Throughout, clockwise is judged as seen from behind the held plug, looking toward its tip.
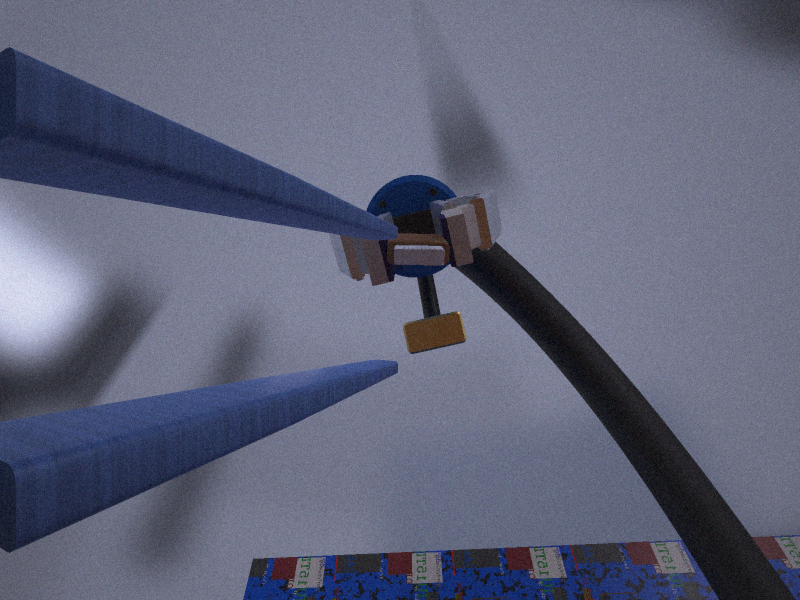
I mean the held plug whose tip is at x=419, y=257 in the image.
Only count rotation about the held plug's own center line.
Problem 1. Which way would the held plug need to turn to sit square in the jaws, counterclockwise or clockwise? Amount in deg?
Clockwise, 15°

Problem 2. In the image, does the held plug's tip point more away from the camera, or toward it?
Toward
